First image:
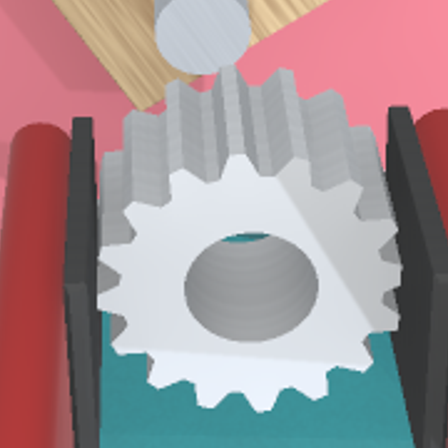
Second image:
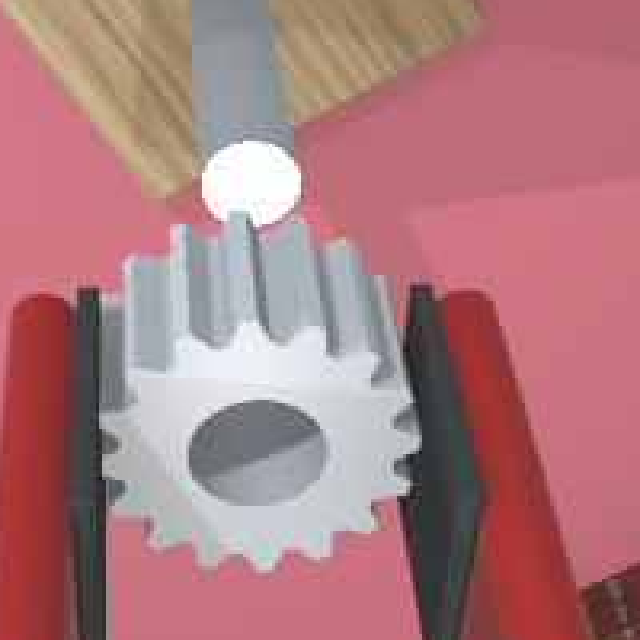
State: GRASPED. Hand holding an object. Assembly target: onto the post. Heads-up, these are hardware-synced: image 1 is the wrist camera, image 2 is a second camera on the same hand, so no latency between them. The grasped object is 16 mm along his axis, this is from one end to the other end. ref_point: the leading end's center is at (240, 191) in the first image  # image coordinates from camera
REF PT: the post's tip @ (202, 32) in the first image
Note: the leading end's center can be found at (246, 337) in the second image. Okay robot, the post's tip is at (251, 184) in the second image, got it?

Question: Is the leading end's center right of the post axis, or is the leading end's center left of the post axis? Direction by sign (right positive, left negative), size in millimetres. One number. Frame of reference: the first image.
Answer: 2.1
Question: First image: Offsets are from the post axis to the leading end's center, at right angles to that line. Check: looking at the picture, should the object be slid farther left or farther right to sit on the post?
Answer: Farther left
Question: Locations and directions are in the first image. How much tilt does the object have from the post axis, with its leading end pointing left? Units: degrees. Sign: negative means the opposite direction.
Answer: 0
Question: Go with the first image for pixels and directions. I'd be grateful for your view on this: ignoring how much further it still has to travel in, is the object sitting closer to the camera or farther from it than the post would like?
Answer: farther
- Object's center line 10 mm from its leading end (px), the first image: (247, 252)
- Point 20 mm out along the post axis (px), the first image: (210, 125)
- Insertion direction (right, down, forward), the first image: [0.06, -0.50, 0.86]
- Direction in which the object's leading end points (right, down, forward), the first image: [0.06, -0.50, 0.86]
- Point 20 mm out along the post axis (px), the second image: (264, 297)
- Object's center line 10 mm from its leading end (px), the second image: (253, 410)
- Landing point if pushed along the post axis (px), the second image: (228, 167)
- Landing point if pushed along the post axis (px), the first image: (225, 49)
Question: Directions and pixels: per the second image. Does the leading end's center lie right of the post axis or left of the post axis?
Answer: Left
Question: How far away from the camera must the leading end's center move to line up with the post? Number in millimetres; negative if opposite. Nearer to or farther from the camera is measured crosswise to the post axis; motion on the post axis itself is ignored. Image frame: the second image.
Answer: 2.3
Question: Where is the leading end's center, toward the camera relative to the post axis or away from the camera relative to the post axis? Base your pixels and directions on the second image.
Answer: Toward
